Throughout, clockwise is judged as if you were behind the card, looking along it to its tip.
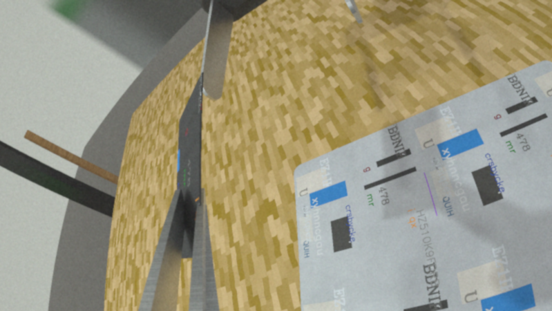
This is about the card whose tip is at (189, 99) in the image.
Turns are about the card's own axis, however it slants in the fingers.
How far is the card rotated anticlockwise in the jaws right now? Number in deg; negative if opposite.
-19
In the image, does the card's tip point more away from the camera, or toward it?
Away
